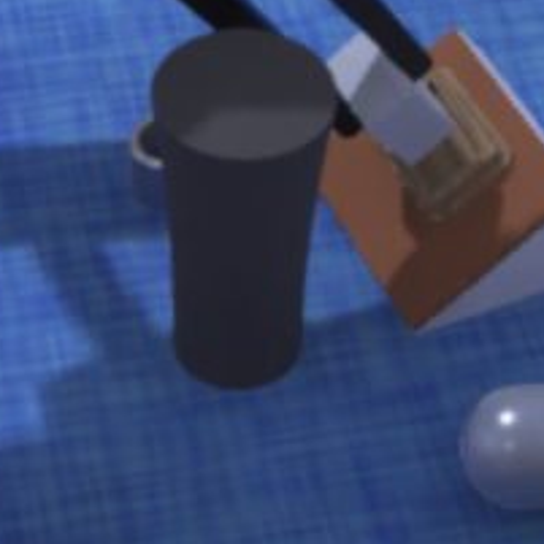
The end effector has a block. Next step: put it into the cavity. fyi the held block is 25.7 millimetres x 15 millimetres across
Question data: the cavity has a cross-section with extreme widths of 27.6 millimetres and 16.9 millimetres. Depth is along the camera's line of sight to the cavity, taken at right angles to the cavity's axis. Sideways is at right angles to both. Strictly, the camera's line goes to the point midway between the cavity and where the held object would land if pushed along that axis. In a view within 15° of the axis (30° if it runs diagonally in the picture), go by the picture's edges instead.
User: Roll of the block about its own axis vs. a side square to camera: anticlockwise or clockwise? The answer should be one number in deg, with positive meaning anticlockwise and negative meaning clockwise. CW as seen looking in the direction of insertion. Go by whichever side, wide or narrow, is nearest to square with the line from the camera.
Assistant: -11.2
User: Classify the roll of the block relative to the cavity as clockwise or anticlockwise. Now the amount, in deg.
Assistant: 0.1 degrees anticlockwise
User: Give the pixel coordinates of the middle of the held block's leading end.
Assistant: (411,115)
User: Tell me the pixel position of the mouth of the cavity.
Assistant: (431,136)
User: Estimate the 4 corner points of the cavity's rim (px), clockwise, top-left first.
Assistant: (381,123), (430,80), (482,150), (431,194)
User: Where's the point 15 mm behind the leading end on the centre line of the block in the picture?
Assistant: (381,90)
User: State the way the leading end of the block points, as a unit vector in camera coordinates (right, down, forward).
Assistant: [0.58, 0.39, 0.72]
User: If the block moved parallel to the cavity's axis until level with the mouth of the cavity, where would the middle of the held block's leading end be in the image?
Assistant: (432,133)
